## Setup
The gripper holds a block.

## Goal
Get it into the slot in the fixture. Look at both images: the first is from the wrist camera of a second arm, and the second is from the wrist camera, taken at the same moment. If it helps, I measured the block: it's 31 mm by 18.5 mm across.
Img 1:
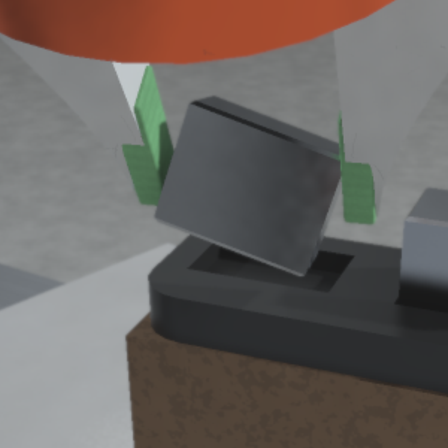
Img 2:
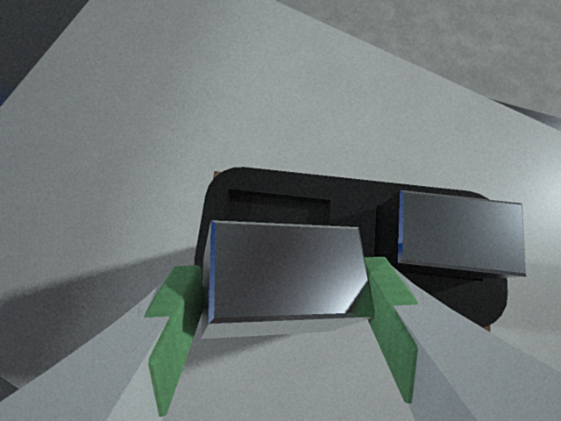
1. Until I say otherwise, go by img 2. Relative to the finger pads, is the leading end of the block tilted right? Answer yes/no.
no
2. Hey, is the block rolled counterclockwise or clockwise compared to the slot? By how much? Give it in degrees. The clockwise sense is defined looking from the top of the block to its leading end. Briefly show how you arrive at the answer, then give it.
Across its leading end, its midline runs from (263, 263) to (267, 332)
Matched to the slot, that would run from (268, 264) to (262, 331)
So it's rolled about 9° counterclockwise
Final answer: counterclockwise, 9 degrees
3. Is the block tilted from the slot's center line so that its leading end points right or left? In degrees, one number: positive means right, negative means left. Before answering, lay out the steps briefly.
Leading end at (265, 296)
20 mm back along its center line: (288, 273)
If it were straight, that would be at (260, 299)
The difference has a component of 27.9 px right
At about 5.17 px/mm, that's 27.9 / 5.17 = 5.4 mm
Its top leans asin(5.4 / 20) = 16° that way, so its leading end points left
Final answer: -16
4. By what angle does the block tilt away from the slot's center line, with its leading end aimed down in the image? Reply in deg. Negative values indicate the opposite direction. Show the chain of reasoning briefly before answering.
Leading end at (265, 296)
20 mm back along its center line: (288, 273)
If it were straight, that would be at (260, 299)
The difference has a component of 25.5 px up in the image
At about 5.31 px/mm, that's 25.5 / 5.31 = 4.8 mm
Its top leans asin(4.8 / 20) = 14° that way, so its leading end points down in the image
Final answer: +14
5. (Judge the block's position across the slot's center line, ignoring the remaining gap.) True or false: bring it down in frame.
False
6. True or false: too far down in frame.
True
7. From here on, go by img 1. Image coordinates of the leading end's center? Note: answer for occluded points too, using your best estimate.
(237, 241)
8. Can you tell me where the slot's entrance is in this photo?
(272, 262)
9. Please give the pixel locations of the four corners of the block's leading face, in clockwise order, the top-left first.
(157, 221), (178, 208), (311, 259), (300, 276)
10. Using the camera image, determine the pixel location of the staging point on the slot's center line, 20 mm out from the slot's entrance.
(272, 176)
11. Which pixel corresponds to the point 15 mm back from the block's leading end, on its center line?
(261, 170)
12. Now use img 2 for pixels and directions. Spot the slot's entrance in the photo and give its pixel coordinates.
(275, 225)
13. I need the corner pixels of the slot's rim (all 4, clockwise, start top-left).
(228, 188), (331, 199), (325, 264), (218, 252)
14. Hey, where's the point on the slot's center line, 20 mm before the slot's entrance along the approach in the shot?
(274, 210)
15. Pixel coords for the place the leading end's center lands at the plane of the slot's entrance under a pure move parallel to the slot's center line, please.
(267, 294)
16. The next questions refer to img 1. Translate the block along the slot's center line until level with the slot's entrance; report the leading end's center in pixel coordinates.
(237, 302)
